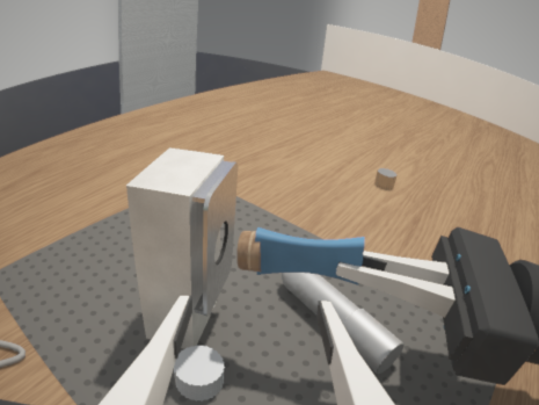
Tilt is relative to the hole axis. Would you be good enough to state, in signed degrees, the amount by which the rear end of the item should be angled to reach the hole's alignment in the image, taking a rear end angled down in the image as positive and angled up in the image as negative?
+7°
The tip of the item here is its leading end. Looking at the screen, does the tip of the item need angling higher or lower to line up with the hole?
Higher
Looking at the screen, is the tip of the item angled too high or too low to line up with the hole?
Too low
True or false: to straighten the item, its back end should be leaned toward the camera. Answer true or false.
false
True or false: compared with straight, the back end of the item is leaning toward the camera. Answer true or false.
true
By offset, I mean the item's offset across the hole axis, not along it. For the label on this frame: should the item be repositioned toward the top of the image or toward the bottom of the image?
Top
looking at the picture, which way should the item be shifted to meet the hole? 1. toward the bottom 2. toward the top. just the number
2
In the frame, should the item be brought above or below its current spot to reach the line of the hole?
Above
